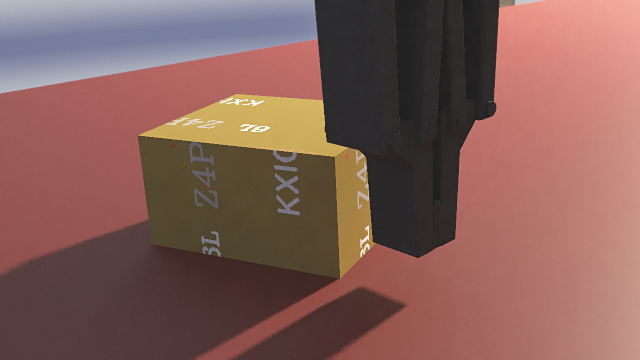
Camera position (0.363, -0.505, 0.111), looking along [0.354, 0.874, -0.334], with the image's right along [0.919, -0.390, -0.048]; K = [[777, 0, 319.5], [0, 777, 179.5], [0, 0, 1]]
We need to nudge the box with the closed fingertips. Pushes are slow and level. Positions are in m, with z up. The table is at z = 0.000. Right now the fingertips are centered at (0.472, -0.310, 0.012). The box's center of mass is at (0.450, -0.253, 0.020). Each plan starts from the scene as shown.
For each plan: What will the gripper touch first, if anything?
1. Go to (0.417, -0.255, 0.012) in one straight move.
The box
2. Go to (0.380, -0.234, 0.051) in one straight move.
The box
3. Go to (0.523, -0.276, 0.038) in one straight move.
Nothing
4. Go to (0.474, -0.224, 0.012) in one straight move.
The box
